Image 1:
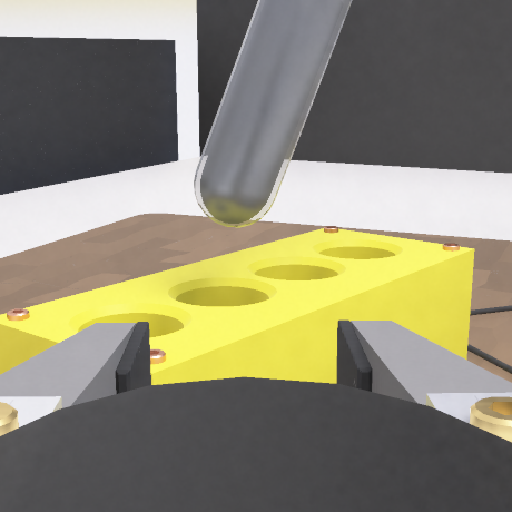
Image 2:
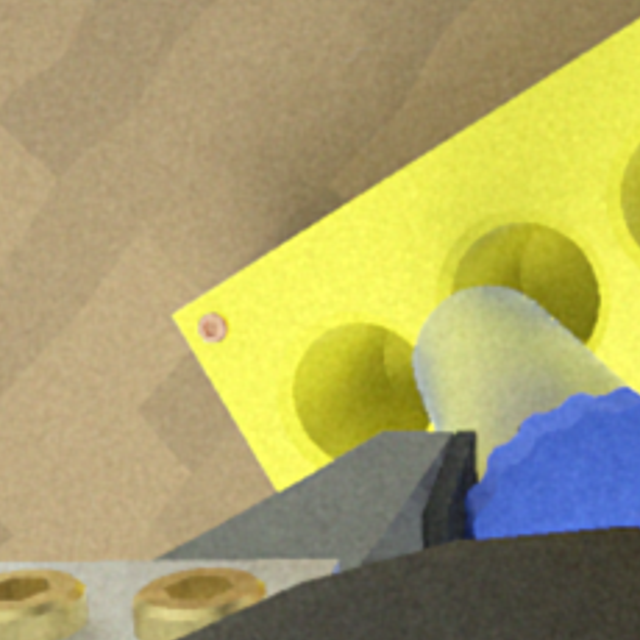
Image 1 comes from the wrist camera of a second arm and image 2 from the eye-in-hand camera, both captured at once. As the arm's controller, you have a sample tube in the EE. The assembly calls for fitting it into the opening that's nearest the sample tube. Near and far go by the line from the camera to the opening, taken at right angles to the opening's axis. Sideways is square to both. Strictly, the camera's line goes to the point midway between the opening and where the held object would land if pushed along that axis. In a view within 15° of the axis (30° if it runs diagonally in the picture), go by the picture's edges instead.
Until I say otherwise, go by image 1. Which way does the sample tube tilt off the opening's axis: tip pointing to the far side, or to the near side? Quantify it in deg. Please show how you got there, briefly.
If it were straight, the sample tube would be seen about 79° from end-on
It's seen about 85° from end-on
Its back end leans 85 - 79 = 6° to the far side, so its tip points to the near side
Final answer: 6° to the near side
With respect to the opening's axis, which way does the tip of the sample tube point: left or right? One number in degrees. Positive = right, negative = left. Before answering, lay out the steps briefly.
Tip at (221, 224)
50 mm back along its center line: (293, 31)
If it were straight, that would be at (218, 15)
The difference has a component of 76.1 px right
At about 4.17 px/mm, that's 76.1 / 4.17 = 18.2 mm
Its back end leans asin(18.2 / 50) = 21° that way, so its tip points left
Final answer: -21
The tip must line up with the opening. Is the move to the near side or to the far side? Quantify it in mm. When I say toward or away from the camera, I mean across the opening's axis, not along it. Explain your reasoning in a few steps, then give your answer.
Image 1: tip at (221, 224), opening at (222, 291)
Image 2: tip at (480, 348), opening at (522, 300)
Let g be the gap along the axis, d the offset away from image 1's camera, and s the offset to the right in image 1
s ≈ -0.1 mm
In image 1 it looks 17.0 mm out along the axis: 0.96 g + 0.27 d = 17.0
In image 2 it looks 4.2 mm across the axis (down is positive): -0.76 d + 0.64 s = 4.2
Solving: g = 19.3 mm, d = -5.6 mm
Final answer: 5.6 mm to the far side
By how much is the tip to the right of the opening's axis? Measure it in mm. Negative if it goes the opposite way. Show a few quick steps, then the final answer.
Tip at (221, 224), opening at (222, 291)
Gap along the axis ≈ 19.2 mm
Pushed straight in, it lands at (222, 297)
Its miss has a component of 0.4 px left
Scale that way ≈ 3.82 px/mm
Offset = 0.4 / 3.82 = 0.1 mm
Final answer: -0.1
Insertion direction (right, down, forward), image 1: [0.01, 0.96, 0.28]
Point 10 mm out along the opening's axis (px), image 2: (506, 306)
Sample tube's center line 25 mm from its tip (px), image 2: (501, 378)
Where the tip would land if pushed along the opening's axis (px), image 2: (512, 332)
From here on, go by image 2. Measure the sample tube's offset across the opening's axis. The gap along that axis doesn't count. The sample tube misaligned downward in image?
Yes
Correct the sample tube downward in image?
No
